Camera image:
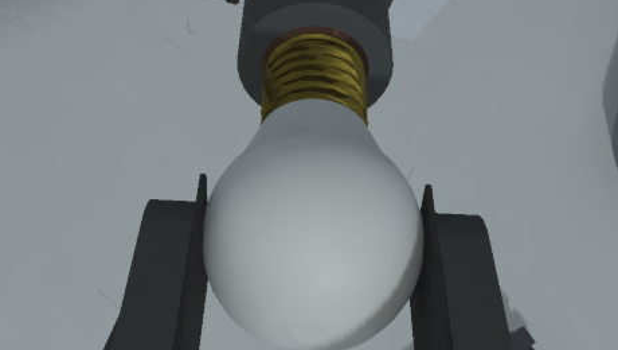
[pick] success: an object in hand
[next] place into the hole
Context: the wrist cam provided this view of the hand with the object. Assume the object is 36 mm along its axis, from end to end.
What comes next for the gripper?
It's lined up and straight, so guide it straight in.
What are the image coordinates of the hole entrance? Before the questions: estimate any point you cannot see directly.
(314, 69)
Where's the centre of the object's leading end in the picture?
(314, 69)
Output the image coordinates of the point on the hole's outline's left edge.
(261, 68)
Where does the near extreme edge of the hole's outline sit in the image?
(315, 25)
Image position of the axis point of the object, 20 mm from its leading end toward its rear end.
(313, 196)
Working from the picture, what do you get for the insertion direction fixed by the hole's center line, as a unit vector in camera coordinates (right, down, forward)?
[0.03, -0.64, 0.77]
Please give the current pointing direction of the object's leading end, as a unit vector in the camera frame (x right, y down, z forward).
[0.03, -0.64, 0.77]
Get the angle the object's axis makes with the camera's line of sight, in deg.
39°
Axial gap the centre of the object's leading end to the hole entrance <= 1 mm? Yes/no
Yes
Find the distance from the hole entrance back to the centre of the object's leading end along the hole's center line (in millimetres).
0.1 mm
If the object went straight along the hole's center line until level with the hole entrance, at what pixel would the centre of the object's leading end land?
(314, 69)
